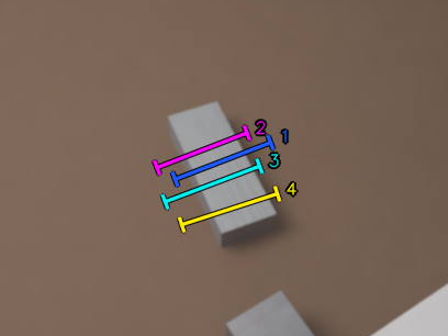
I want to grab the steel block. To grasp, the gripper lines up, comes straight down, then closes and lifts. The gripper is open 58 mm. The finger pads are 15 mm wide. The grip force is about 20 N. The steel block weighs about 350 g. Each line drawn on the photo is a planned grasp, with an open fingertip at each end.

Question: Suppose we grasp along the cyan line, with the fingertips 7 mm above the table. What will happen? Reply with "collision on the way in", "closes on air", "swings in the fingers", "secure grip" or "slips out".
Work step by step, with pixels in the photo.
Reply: Open fingertips: (165, 201) and (259, 166)
Way in: clear.
The fingers overlap it by 10 mm from their tips.
Width at the pads: 30 mm
Once gripped, the pads press on it head-on.
Weight: about 350 g
Center of mass: (218, 171), 5 mm horizontally from the middle of where it's gripped
The pads can hold that.
Answer: secure grip
